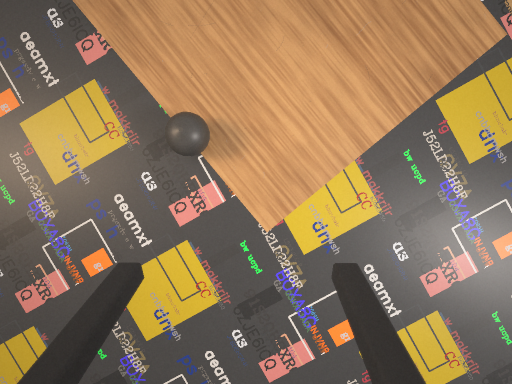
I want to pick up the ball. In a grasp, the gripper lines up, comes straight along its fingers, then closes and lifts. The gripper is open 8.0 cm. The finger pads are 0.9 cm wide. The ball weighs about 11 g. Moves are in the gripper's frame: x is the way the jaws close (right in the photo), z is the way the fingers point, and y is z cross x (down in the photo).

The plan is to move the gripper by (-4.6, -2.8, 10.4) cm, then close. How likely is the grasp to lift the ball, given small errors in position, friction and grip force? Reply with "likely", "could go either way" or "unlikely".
could go either way

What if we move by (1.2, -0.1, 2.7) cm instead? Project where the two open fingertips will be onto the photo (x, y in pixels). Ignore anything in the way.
(189, 232) and (341, 232)

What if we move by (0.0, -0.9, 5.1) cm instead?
(178, 200) and (309, 200)

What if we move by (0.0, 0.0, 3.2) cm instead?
(170, 230) and (315, 230)

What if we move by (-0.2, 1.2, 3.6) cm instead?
(172, 244) and (308, 244)
